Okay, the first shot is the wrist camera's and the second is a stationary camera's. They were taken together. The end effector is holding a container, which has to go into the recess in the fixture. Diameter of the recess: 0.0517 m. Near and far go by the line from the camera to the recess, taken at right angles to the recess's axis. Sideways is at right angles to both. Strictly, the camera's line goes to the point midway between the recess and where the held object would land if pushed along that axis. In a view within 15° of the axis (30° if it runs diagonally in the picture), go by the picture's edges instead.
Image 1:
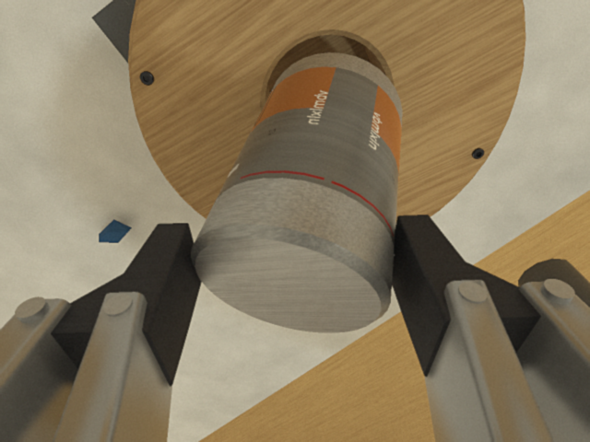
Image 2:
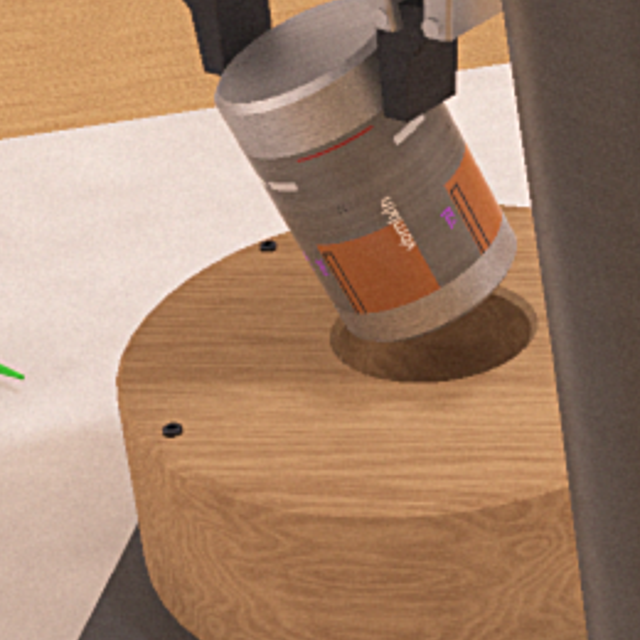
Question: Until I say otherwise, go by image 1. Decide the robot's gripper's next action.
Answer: Swing the container's rear end 19° right and 9° closer to the camera, pivoting on its leading end. Shift the container 1.1 mm left. Then push it straight in.
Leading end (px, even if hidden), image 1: (333, 117)
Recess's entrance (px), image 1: (327, 106)
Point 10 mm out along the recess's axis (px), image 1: (329, 114)
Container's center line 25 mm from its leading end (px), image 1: (321, 160)
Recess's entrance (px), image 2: (433, 328)
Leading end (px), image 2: (433, 285)
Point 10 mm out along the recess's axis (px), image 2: (430, 295)
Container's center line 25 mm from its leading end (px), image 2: (391, 209)
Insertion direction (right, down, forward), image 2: [0.06, 0.88, 0.46]
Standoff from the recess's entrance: 13.5 mm
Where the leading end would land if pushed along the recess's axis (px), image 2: (437, 329)
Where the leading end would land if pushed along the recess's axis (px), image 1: (329, 105)
